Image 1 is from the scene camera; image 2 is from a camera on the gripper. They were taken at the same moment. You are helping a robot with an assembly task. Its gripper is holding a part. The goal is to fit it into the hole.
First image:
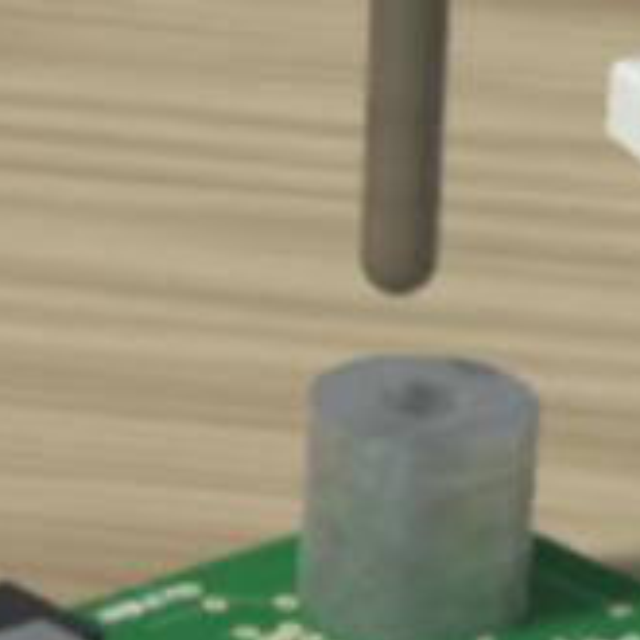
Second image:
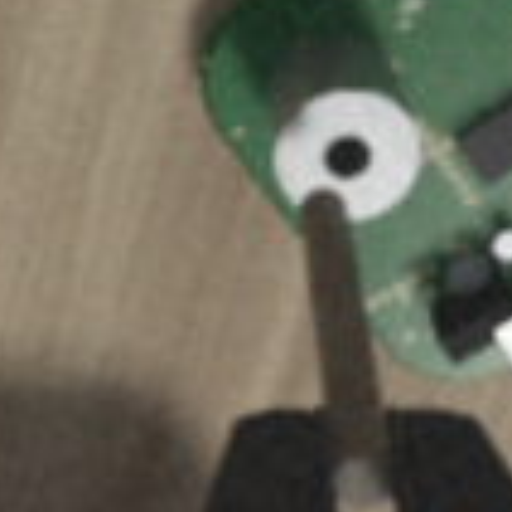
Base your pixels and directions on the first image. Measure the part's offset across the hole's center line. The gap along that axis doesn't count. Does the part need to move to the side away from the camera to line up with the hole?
No

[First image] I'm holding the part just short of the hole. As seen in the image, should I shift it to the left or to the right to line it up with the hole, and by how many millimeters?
To the right, 2 mm
